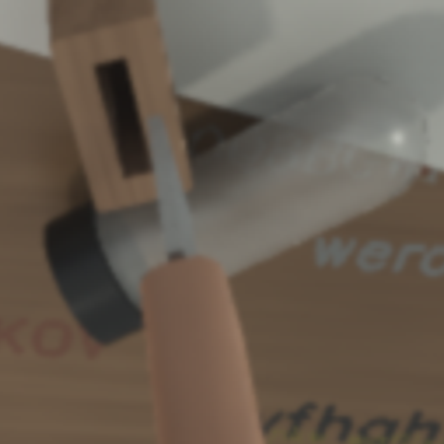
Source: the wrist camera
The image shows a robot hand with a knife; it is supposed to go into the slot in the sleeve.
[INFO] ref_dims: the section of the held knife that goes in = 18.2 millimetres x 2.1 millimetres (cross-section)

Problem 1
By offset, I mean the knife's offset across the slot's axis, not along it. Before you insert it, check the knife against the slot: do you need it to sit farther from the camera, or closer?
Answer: Closer
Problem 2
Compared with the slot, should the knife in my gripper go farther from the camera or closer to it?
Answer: It should go closer to the camera.
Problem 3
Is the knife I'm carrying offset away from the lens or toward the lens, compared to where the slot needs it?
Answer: It's offset away from the lens.
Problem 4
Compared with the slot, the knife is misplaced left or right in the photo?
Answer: Right
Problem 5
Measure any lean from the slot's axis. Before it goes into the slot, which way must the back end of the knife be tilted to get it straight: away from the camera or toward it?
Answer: The back end must be tilted 2° away from the camera.
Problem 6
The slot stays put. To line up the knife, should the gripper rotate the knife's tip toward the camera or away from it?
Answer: Rotate the tip 2° toward the camera.
